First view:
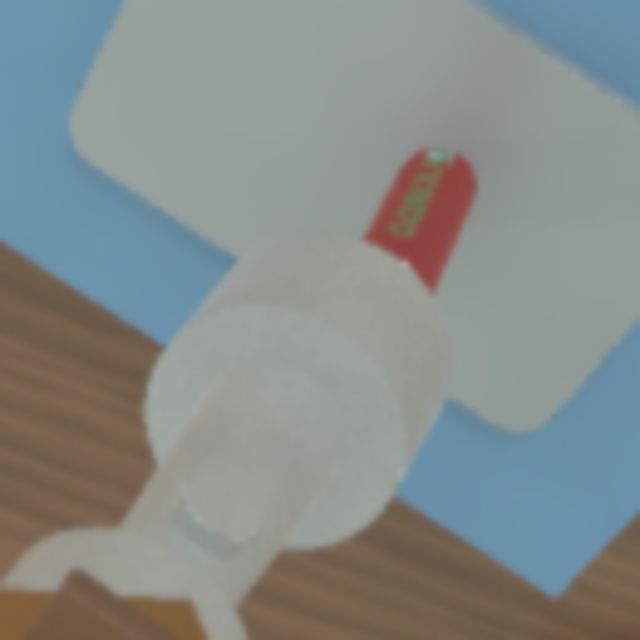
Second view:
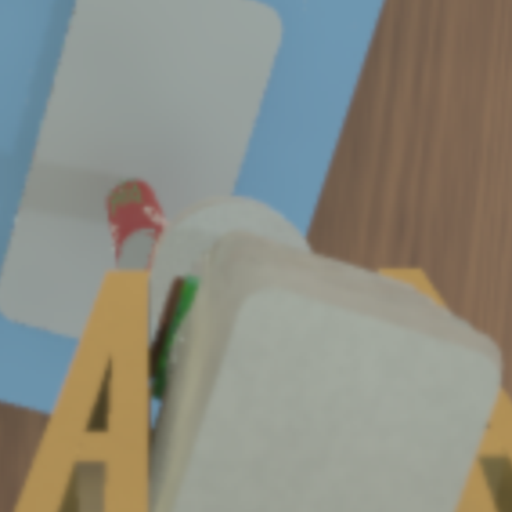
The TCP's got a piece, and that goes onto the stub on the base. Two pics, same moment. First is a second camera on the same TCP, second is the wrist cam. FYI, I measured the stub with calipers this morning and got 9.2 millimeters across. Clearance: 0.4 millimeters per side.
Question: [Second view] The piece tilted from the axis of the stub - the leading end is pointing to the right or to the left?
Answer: Right
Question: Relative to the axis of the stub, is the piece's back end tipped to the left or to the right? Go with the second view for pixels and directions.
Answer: Left
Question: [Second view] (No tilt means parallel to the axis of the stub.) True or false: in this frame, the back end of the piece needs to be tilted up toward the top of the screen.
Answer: False
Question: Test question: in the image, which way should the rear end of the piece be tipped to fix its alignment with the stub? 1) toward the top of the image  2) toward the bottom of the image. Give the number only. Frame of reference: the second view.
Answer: 2
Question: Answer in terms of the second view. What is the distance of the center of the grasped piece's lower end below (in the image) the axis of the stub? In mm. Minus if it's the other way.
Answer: -1.0
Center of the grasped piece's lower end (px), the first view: (324, 355)
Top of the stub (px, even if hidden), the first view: (332, 403)
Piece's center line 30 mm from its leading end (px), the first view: (189, 551)
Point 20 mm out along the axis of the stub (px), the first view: (279, 513)
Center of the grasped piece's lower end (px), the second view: (227, 274)
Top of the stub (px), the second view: (150, 266)
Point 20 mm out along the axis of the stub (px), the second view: (161, 301)
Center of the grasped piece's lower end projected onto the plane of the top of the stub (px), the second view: (218, 257)
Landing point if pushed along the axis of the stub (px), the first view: (351, 302)
